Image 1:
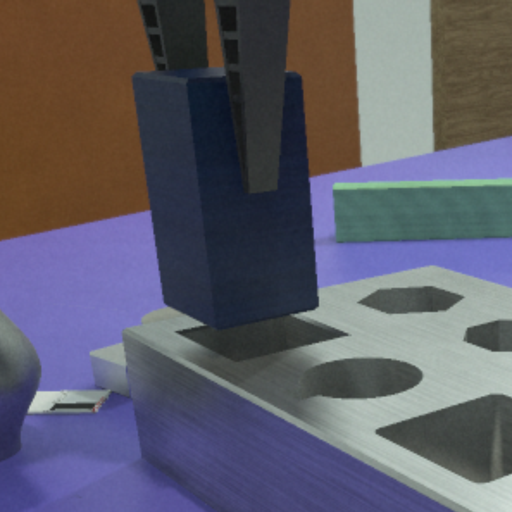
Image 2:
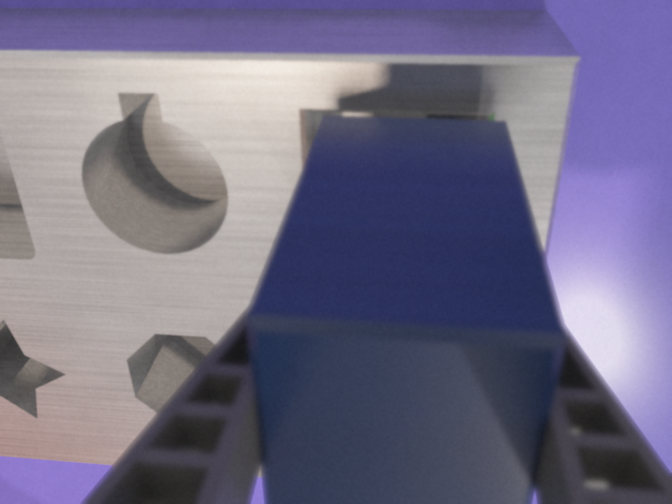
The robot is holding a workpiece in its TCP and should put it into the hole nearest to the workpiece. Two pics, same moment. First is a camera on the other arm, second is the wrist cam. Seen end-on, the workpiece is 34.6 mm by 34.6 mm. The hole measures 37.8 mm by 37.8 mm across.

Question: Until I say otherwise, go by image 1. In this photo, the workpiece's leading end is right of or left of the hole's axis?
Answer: Left
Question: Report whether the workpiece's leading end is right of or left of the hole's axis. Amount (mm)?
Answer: 5.5 mm left
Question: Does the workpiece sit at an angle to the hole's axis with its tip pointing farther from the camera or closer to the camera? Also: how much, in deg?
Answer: 0°
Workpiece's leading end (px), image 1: (241, 308)
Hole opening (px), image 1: (261, 333)
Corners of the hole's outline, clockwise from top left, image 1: (178, 331), (283, 309), (346, 334), (237, 360)
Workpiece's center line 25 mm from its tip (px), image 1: (232, 225)
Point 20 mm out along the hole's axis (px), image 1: (255, 268)
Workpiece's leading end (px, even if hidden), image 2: (409, 197)
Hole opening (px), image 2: (393, 198)
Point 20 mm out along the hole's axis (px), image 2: (388, 244)
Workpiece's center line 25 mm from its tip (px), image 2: (406, 261)
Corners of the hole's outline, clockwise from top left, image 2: (303, 113), (489, 117), (473, 274), (310, 267)
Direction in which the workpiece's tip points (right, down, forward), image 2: [0.12, -0.51, 0.85]
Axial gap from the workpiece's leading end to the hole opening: 7.8 mm
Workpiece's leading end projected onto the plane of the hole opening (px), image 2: (410, 180)
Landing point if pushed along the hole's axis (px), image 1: (244, 333)
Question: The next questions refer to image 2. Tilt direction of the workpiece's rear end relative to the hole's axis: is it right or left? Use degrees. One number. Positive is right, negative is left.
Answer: 0
